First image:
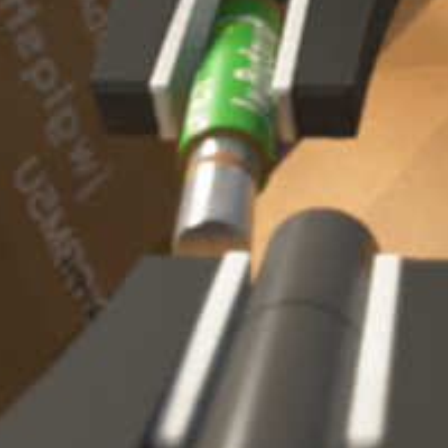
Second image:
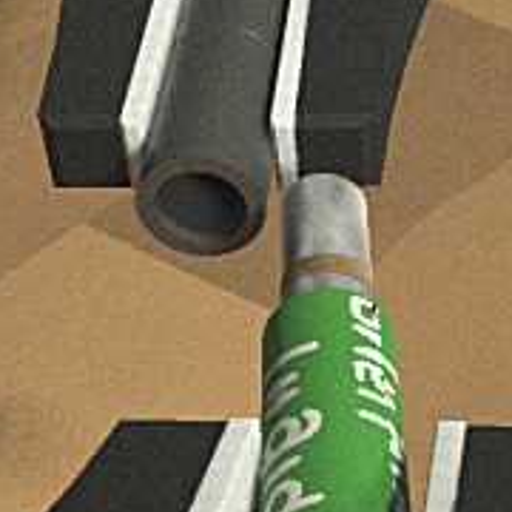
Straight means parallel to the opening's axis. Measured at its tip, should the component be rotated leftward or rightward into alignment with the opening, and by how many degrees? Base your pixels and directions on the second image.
Rightward, 5°

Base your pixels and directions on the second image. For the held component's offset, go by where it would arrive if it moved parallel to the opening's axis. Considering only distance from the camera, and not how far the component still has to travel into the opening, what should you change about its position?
Move it farther from the camera

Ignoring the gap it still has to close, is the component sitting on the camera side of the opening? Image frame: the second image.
Yes

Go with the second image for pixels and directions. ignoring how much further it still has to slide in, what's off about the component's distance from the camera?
it's too close

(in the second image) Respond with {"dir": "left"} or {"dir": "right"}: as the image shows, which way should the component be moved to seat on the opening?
{"dir": "left"}

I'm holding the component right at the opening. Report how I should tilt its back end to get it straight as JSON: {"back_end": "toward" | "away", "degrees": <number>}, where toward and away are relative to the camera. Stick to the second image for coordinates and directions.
{"back_end": "away", "degrees": 7}

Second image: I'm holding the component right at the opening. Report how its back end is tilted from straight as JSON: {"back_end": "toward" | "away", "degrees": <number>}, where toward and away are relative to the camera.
{"back_end": "toward", "degrees": 7}

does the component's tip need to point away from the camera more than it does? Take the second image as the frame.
no
